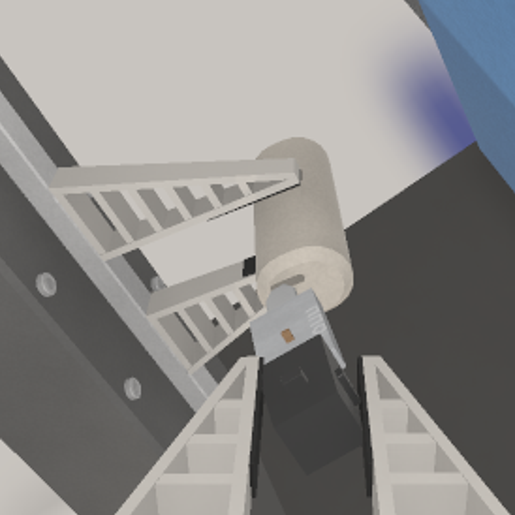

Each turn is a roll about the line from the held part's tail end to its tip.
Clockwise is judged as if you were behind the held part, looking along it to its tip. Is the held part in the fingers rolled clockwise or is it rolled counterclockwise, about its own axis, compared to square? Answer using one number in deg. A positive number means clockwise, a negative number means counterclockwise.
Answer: -28
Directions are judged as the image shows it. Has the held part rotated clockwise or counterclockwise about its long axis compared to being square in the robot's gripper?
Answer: Counterclockwise
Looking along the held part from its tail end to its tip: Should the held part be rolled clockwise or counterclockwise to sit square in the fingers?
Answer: Clockwise
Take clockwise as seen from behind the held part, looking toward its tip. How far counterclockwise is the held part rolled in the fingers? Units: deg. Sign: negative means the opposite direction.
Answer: +28
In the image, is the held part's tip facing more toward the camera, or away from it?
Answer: Away
